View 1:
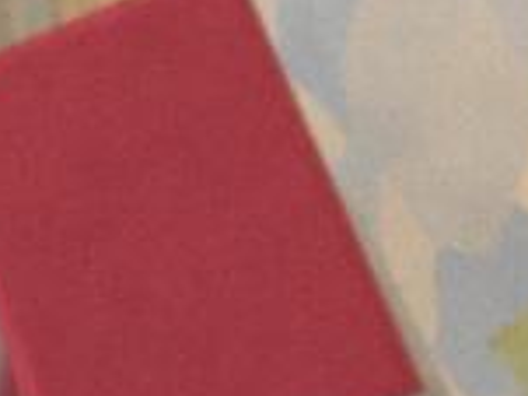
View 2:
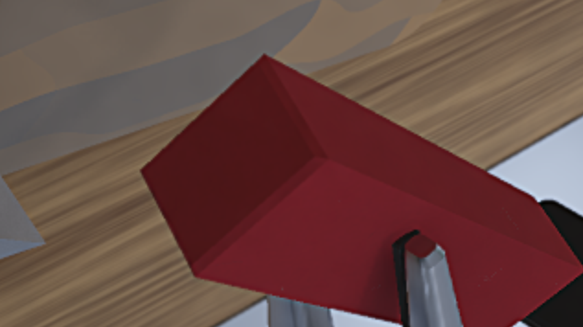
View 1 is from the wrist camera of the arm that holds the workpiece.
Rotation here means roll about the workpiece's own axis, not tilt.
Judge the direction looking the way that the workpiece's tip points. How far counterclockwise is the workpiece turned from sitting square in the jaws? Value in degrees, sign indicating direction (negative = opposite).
23
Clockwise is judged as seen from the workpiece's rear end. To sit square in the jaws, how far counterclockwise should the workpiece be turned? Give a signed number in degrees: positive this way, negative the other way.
-23
